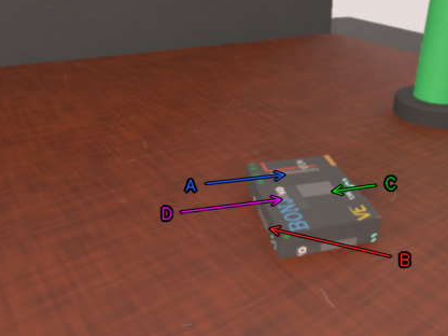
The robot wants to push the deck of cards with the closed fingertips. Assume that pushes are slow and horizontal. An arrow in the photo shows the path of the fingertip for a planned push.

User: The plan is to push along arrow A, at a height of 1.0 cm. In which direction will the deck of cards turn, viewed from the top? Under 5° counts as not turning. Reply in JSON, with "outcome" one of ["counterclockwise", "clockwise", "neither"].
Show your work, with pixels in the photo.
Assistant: The push goes from [205, 183] to [283, 174].
In the photo, it goes mostly right.
The center of mass is at [307, 199].
The push's line passes above the center of mass.
Pushing right, above the center of mass, turns it clockwise.
Answer: {"outcome": "clockwise"}
